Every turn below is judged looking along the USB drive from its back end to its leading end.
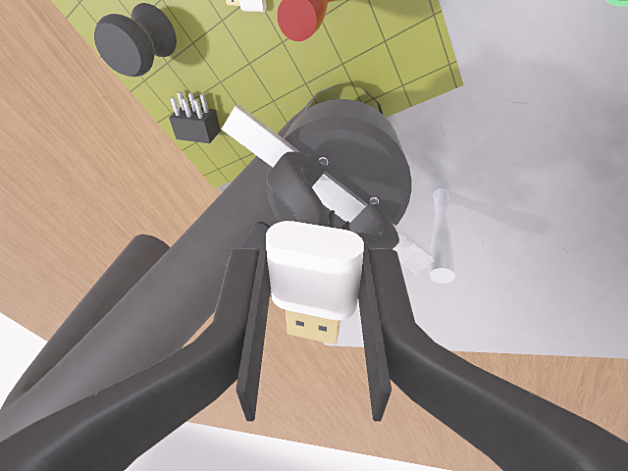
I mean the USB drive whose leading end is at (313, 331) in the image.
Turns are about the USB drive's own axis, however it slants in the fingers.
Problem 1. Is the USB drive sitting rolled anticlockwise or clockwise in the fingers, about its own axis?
clockwise
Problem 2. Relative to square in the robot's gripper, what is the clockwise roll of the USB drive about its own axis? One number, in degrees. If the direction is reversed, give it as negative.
14
